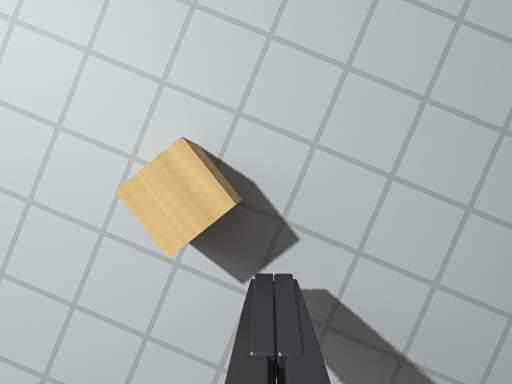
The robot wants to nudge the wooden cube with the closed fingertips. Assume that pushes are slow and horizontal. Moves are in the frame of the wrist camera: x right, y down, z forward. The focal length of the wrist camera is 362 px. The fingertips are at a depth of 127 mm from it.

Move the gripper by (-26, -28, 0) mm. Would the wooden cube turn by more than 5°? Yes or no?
No

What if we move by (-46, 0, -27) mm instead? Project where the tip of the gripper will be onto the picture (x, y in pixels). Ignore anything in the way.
(111, 319)

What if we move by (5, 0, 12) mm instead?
(285, 283)
